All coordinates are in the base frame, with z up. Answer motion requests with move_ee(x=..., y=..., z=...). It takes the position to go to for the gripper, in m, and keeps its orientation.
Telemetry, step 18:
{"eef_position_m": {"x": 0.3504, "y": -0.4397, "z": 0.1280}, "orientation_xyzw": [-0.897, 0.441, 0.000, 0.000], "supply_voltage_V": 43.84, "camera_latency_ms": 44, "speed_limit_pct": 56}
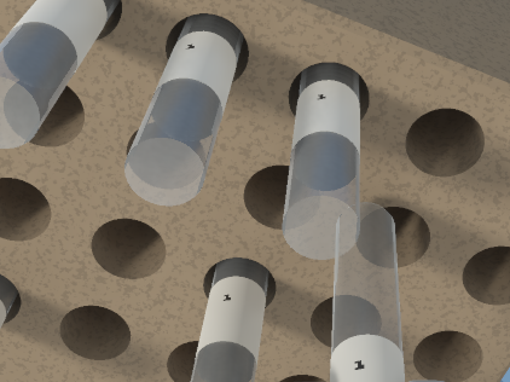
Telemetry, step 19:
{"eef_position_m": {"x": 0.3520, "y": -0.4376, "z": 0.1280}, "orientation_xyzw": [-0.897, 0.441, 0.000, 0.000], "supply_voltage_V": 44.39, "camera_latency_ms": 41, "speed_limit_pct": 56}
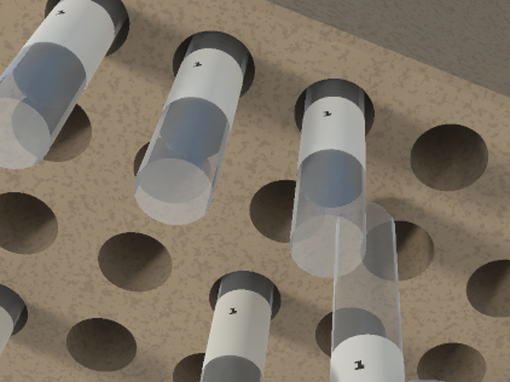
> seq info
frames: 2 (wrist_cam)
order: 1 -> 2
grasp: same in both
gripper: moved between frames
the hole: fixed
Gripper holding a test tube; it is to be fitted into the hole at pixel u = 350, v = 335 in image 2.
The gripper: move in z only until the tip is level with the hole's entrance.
move_ee(x=0.3520, y=-0.4376, z=0.1241)

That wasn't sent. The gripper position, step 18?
{"x": 0.3504, "y": -0.4397, "z": 0.1280}

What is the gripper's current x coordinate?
0.3520 m
